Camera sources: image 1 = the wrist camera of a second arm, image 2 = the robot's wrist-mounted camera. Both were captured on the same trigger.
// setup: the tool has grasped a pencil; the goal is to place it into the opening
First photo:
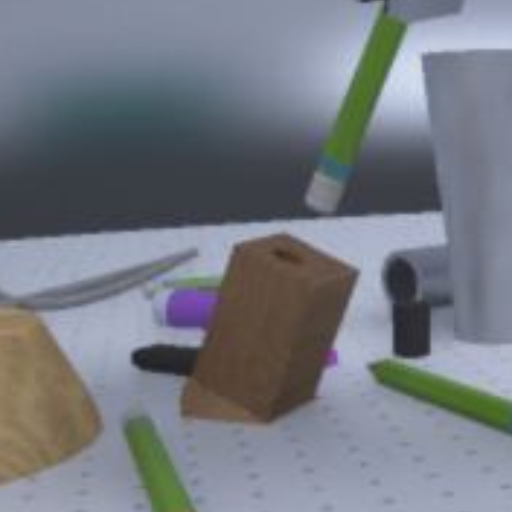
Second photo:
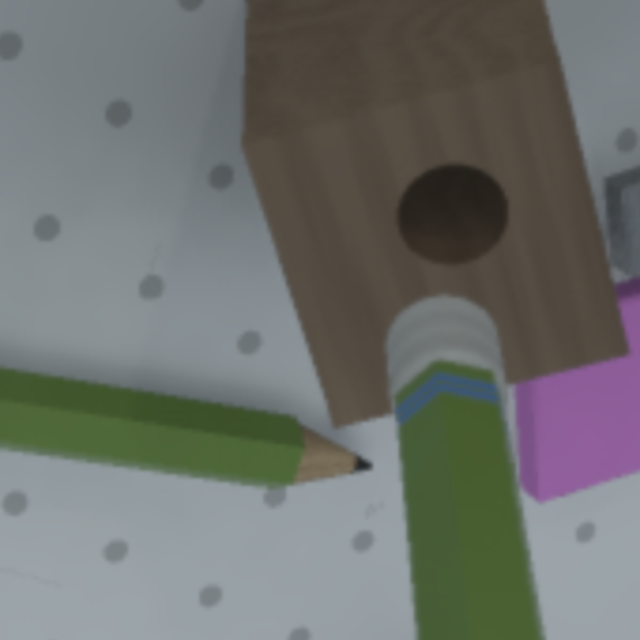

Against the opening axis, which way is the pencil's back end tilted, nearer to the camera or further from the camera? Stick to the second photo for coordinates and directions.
further

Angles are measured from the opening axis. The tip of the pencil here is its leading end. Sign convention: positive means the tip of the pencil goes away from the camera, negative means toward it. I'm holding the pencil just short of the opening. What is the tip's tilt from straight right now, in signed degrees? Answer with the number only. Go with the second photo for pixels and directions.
-2

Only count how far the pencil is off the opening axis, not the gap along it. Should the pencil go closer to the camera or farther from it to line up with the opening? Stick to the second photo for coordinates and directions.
Closer

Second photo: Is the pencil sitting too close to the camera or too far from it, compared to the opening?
Too far

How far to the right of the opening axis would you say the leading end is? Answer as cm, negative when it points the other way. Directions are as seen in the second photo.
-0.3

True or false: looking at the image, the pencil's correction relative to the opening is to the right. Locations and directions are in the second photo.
True
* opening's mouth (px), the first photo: (288, 256)
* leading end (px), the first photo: (318, 208)
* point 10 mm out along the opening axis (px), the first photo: (298, 226)
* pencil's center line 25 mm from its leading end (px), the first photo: (348, 131)
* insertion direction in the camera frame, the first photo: [-0.38, 0.88, 0.29]
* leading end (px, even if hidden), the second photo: (441, 338)
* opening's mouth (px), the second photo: (452, 215)
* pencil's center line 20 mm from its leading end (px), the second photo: (459, 471)
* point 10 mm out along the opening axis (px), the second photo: (461, 265)
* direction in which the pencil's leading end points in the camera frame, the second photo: [0.00, -0.54, 0.84]
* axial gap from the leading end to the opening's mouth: 1.7 cm
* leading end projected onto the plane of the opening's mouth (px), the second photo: (428, 248)
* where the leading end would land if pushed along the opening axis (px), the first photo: (300, 259)

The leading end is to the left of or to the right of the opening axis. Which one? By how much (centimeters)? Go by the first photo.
right, 0.4 cm

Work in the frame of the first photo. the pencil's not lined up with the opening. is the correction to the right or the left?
to the left
